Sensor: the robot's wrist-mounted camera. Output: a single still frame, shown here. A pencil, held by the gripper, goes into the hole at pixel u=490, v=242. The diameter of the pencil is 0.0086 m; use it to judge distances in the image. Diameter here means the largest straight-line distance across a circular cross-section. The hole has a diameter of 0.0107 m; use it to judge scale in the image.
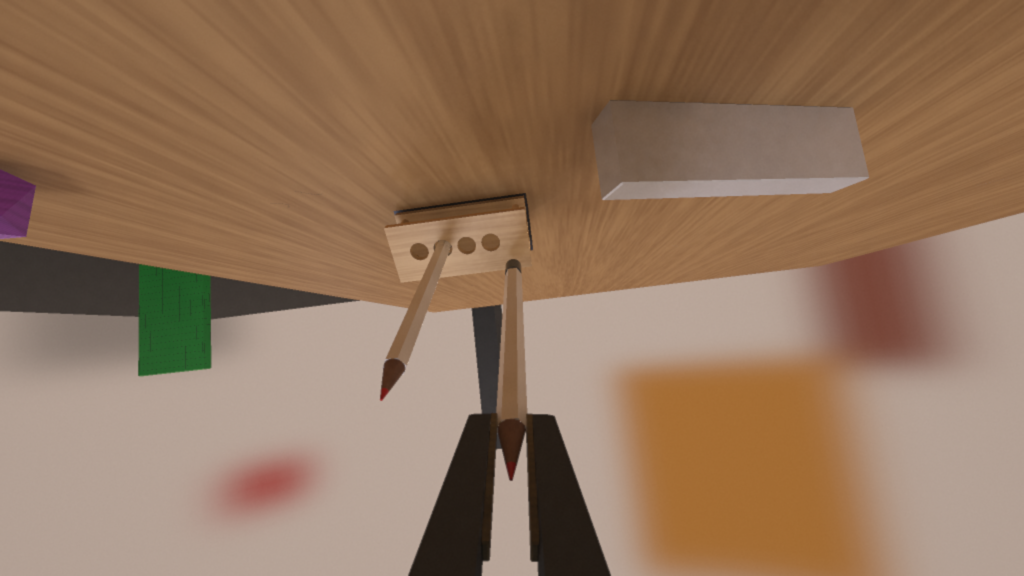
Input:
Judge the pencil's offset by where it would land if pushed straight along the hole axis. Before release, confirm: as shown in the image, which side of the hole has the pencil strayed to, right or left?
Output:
Right
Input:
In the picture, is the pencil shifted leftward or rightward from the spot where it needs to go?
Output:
It's shifted rightward.
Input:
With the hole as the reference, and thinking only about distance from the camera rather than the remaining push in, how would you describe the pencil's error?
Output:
Further from the camera than the target
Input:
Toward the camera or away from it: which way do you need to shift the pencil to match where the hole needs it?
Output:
Toward
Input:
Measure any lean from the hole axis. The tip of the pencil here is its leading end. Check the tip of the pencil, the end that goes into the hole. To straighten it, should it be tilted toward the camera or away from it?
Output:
Toward the camera
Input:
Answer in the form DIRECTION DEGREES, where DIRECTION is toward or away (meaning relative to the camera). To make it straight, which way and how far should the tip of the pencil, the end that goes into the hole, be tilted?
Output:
toward 5
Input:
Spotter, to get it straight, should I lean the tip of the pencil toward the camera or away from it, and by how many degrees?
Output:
Toward the camera, 5°
